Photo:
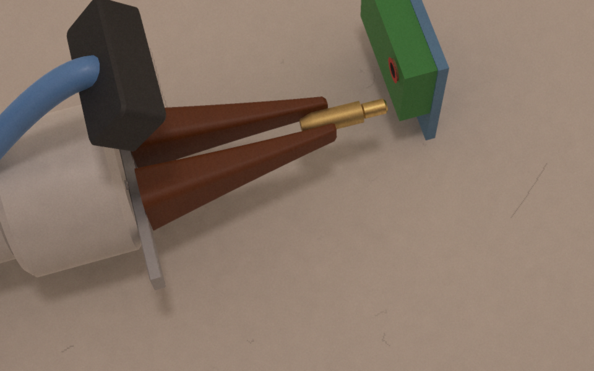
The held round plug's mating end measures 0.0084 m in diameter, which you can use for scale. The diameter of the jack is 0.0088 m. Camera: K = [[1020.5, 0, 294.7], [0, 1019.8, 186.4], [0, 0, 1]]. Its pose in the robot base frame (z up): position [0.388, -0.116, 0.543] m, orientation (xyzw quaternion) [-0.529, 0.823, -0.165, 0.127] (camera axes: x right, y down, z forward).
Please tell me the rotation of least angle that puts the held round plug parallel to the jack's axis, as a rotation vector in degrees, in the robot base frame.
[0, 0, 1]
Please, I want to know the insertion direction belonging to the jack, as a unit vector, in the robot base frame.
[-0.14, -0.99, 0.00]
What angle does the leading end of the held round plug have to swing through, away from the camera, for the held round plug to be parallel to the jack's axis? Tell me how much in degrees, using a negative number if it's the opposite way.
1
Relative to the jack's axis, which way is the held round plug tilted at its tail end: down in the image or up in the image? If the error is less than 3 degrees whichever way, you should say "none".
none
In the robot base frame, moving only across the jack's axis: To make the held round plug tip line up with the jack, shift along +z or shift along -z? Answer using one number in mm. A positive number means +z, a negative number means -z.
8.1
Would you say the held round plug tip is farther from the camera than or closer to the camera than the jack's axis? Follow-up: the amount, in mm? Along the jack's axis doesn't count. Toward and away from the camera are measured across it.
Unclear from this view: probably between 8.0 mm closer and 4.0 mm farther. A closer look or another angle would help.
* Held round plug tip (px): (386, 105)
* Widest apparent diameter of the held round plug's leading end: 11 px
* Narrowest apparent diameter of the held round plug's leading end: 2 px
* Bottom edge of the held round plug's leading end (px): (387, 110)
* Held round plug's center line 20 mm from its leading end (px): (350, 114)
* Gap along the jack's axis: 8.1 mm
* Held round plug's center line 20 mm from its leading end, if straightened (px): (350, 115)
